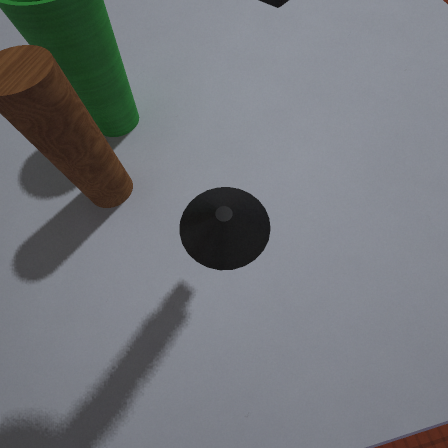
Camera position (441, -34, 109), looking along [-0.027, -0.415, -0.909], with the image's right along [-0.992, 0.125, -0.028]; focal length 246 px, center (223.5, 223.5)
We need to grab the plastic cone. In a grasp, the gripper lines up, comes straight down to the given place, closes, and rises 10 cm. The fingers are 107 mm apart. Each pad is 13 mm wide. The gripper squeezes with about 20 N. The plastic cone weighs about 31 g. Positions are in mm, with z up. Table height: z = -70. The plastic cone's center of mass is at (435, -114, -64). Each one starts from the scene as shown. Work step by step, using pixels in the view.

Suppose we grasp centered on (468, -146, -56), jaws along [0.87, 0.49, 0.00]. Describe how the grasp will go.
Open fingertips: (118, 224) and (232, 154)
Their height above the table: 14 mm
Way in: clear.
Between the pads: nothing. They close 21 mm to the side of it.
Answer: The fingers miss it, and close on air.

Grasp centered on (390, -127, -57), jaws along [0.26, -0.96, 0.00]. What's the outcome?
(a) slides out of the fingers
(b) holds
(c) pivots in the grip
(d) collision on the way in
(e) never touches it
Open fingertips: (250, 146) and (316, 256)
Their height above the table: 13 mm
Way in: clear.
Between the pads: nothing. They close 24 mm to the side of it.
Answer: e
